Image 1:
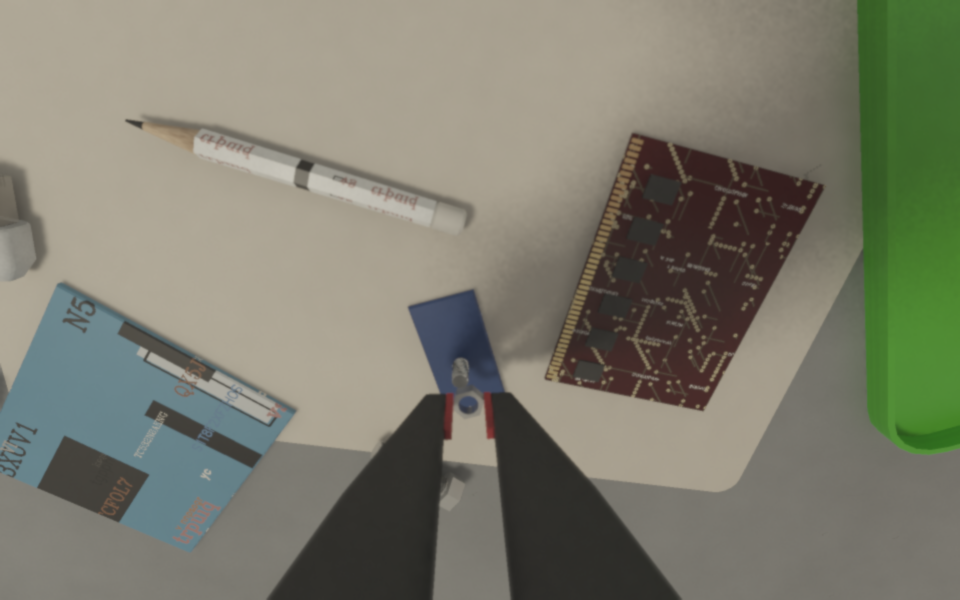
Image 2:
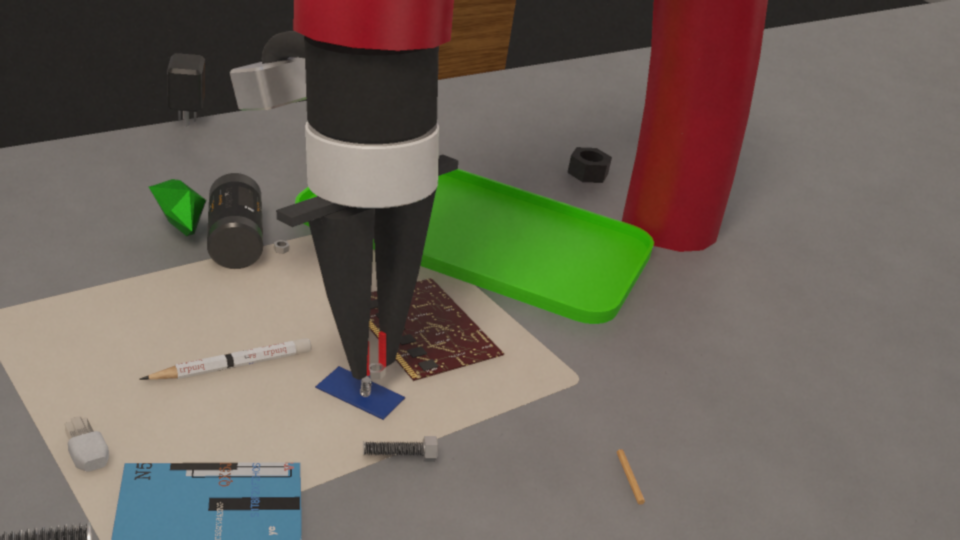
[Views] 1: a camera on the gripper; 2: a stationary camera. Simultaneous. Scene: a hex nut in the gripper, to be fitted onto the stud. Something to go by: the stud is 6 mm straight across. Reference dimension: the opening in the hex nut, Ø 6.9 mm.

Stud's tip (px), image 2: [366, 379]
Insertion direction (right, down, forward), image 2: [-0.14, 0.83, 0.54]
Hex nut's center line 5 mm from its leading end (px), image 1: [468, 405]
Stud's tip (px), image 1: [460, 381]
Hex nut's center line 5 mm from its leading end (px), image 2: [375, 368]
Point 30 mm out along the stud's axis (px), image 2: [371, 337]
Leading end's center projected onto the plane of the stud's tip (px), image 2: [375, 380]
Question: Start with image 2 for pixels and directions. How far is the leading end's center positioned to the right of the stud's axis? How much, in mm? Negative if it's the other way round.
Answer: 5.0
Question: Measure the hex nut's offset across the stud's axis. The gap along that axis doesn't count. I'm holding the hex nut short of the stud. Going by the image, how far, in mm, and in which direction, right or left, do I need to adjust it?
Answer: 5.0 mm, left
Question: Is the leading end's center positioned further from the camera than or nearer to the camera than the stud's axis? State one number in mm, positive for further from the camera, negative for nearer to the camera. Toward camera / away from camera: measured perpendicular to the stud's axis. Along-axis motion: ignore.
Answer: -0.9
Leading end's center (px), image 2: [375, 375]
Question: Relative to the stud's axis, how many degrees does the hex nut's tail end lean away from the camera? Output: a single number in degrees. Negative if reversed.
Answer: 6
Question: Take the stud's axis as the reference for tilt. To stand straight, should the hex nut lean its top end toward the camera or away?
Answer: toward
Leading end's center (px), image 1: [468, 398]
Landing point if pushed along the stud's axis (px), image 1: [468, 391]
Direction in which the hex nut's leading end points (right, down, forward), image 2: [-0.04, 0.89, 0.45]
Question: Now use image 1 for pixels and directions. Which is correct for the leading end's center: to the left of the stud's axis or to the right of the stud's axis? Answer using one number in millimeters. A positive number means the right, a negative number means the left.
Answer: 3.0
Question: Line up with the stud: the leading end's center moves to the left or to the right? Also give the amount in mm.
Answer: 3.0 mm left
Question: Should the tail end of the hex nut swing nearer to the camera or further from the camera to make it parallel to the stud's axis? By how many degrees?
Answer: 8 degrees further
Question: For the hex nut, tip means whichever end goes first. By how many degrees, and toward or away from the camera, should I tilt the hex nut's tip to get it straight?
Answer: 8 degrees, toward the camera.
